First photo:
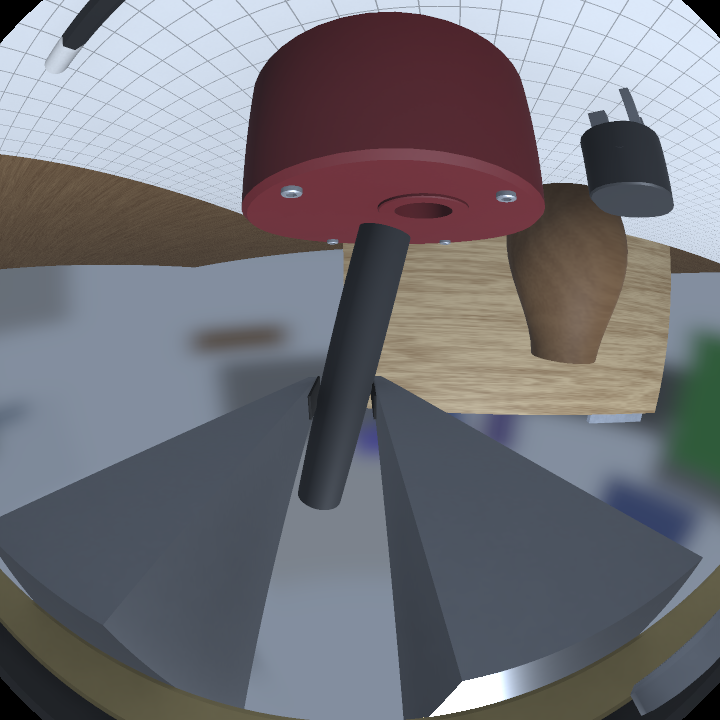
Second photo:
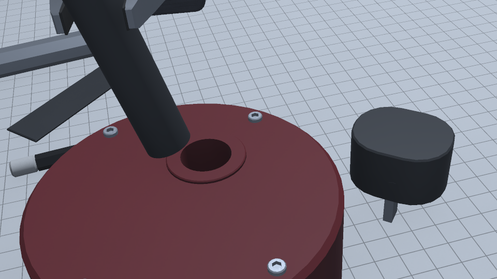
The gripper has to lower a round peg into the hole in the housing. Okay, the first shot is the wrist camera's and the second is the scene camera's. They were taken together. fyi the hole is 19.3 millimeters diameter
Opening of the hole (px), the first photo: (423, 211)
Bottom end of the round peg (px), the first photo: (385, 232)
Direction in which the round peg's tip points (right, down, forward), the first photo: [0.24, -0.95, -0.17]
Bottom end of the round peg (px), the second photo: (168, 142)
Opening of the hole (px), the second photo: (205, 154)
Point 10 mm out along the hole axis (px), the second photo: (202, 133)
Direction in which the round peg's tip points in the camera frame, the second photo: [0.32, 0.76, 0.56]
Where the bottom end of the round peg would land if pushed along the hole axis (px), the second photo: (171, 158)
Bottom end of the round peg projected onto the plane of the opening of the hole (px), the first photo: (384, 210)
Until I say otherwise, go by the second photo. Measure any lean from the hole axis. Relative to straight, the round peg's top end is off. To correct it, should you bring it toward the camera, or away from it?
toward
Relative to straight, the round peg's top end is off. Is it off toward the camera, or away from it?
away
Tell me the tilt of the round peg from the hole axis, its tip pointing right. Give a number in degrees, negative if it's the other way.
14
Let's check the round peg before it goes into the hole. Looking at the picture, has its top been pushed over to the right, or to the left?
Left
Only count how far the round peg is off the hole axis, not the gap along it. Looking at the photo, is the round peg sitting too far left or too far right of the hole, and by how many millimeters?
Too far left, 12.8 mm
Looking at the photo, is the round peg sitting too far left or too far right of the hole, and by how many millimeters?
Too far left, 12.8 mm
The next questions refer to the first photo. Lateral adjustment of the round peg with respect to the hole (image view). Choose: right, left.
Right
